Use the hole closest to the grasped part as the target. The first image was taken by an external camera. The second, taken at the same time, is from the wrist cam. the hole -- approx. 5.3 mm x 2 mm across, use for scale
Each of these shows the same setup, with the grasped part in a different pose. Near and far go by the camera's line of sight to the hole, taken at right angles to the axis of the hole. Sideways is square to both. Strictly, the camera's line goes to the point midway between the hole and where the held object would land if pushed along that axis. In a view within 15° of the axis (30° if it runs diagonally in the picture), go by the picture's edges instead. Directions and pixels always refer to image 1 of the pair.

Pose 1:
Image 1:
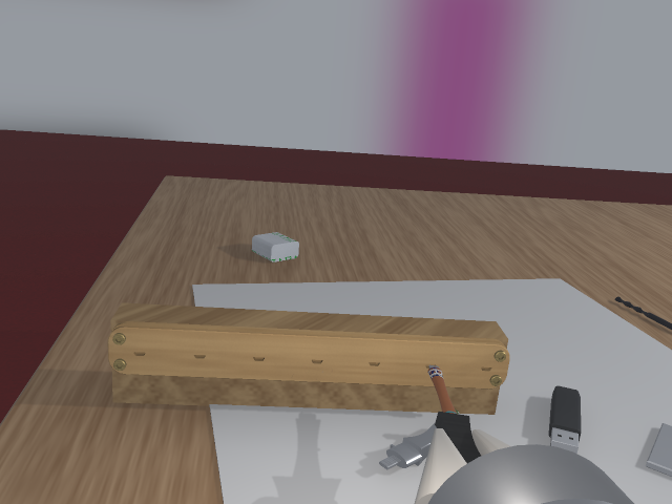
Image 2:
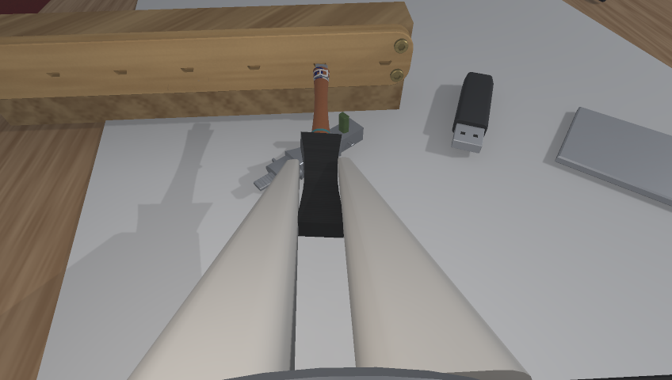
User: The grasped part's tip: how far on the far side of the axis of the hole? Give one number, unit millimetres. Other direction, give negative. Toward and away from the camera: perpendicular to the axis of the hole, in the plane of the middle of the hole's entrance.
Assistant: -0.7

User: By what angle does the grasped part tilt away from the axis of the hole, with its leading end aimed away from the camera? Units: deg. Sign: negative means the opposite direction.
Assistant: +1

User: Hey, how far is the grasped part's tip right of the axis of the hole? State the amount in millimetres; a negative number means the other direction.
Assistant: +1.0

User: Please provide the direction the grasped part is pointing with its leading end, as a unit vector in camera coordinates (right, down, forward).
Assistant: [-0.04, -0.31, 0.95]

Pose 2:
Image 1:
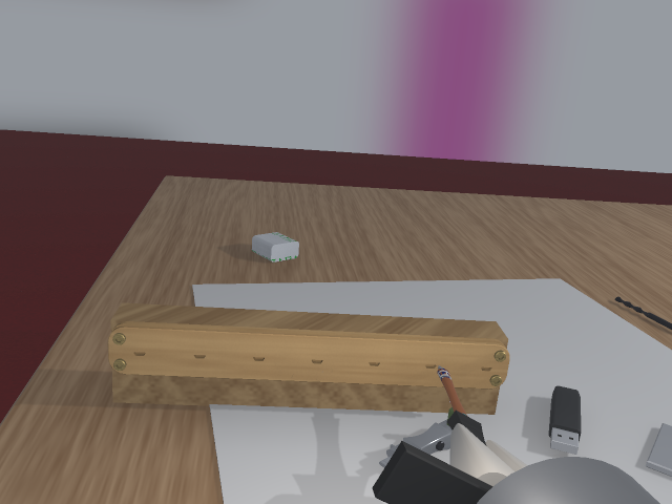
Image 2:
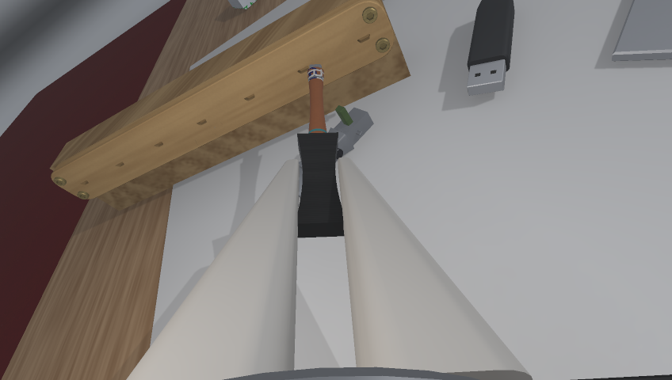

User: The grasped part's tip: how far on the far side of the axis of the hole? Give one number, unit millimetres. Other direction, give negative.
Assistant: +2.9

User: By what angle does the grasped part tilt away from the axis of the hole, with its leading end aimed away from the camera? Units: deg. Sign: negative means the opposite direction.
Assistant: 0

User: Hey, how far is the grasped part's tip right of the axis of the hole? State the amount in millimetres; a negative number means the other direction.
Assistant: +4.5

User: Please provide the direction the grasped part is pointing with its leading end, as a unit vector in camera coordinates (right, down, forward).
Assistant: [-0.06, -0.32, 0.94]

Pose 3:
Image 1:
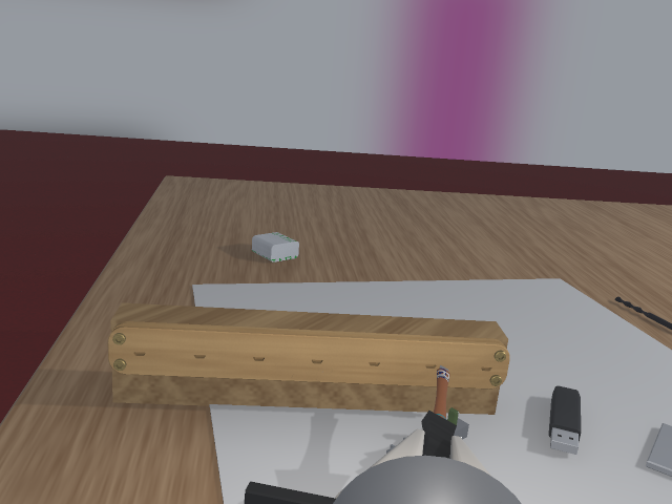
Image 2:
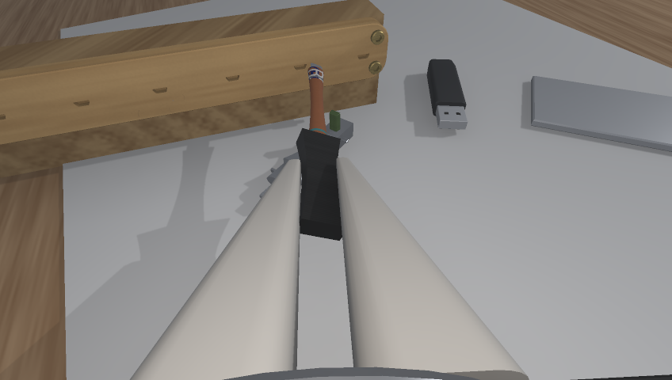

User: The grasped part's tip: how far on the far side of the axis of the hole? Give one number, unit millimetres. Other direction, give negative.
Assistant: +3.1

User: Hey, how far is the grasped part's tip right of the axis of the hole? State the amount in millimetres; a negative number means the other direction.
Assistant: +5.5

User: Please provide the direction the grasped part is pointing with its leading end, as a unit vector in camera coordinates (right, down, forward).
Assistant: [0.19, -0.34, 0.92]
